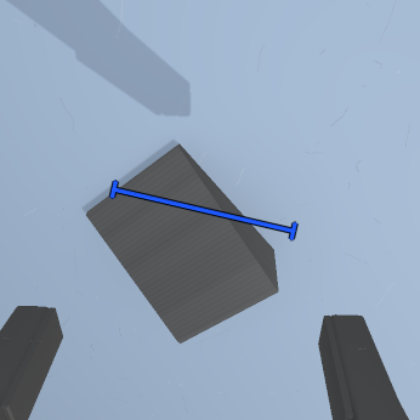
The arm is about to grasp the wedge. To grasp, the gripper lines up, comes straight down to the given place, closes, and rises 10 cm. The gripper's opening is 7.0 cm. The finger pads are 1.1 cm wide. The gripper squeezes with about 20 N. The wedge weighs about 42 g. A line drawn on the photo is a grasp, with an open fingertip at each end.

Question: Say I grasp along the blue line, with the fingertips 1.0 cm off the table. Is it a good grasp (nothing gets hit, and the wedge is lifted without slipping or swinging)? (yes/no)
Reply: no
